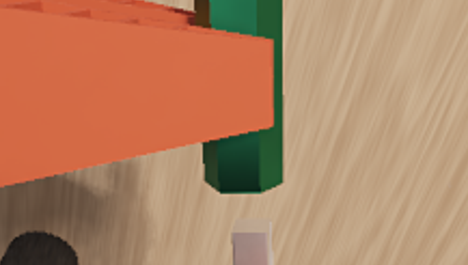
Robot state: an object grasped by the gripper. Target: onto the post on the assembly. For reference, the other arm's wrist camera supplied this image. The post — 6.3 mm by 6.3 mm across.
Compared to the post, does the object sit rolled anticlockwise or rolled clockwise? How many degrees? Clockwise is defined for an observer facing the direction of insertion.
0°
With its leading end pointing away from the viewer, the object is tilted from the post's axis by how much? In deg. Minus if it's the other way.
-2
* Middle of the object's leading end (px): (244,183)
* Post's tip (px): (252,225)
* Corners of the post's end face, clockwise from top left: (236,218), (271,218), (268,233), (231,232)
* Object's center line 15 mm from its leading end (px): (241,93)
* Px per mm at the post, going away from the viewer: 2.3
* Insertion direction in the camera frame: [-0.01, 0.91, 0.43]
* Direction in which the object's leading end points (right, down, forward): [-0.01, 0.92, 0.39]
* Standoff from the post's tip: 7.8 mm
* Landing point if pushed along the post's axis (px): (245,226)
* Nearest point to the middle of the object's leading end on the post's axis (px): (250,182)
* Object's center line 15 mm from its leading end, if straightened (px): (240,94)
